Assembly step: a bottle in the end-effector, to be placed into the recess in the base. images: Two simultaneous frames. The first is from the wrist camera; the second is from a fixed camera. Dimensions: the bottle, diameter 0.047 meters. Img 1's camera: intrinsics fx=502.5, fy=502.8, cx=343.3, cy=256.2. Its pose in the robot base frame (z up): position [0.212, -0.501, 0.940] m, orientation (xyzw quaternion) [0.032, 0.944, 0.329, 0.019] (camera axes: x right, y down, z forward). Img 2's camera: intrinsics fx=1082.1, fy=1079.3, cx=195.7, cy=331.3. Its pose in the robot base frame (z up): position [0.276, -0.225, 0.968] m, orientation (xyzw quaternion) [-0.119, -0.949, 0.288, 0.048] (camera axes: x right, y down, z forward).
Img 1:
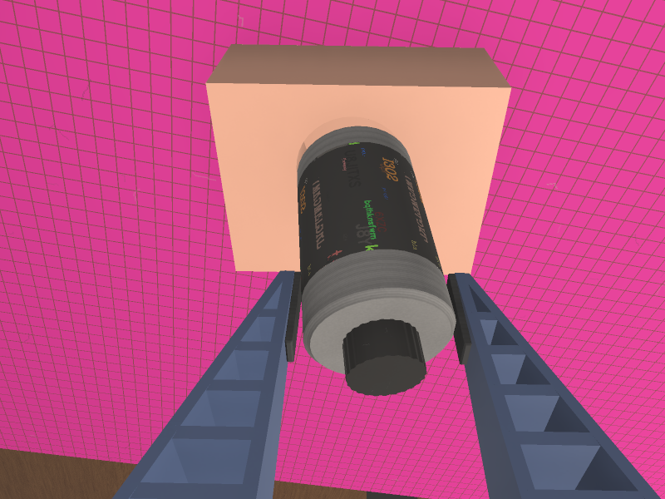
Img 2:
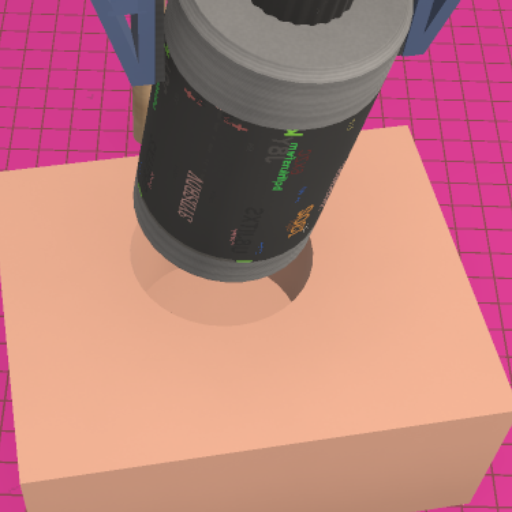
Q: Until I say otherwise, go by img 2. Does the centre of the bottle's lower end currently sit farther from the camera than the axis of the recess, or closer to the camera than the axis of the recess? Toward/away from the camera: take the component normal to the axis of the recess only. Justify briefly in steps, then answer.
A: Img 2: leading end at (223, 205), recess at (221, 250)
Img 1: leading end at (354, 172), recess at (351, 169)
Let g be the gap along the axis, d the offset away from img 2's camera, and s the offset to the right in img 2
s ≈ -0.3 mm
In img 2 it looks 11.6 mm out along the axis: 0.62 g + 0.78 d = 11.6
In img 1 it looks 1.2 mm out along the axis: 0.48 g - 0.85 d + 0.22 s = 1.2
Solving: g = 12.0 mm, d = 5.3 mm
Answer: Farther
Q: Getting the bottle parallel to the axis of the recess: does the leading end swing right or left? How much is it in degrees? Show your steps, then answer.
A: Leading end at (223, 205)
50 mm back along its center line: (263, 83)
If it were straight, that would be at (232, 56)
The difference has a component of 31.7 px right
At about 4.59 px/mm, that's 31.7 / 4.59 = 6.9 mm
Its back end leans asin(6.9 / 50) = 8° that way, so its leading end points left
Answer: 8 degrees right
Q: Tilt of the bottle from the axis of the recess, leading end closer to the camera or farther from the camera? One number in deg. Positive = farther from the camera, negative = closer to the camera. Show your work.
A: If it were straight, the bottle would be seen about 41° from end-on
It's seen about 34° from end-on
Its back end leans 41 - 34 = 7° closer to the camera, so its leading end points farther from the camera
Answer: 7
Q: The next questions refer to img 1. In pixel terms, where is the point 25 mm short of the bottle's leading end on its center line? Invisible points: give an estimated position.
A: (360, 213)
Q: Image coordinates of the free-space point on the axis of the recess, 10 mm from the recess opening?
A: (351, 181)
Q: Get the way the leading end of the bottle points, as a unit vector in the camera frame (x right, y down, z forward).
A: [-0.09, -0.74, 0.67]
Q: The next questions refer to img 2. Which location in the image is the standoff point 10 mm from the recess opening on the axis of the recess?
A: (223, 226)
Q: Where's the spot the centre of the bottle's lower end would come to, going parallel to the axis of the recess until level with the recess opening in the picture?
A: (221, 235)
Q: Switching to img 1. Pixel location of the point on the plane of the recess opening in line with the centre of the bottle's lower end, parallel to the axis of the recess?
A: (354, 158)
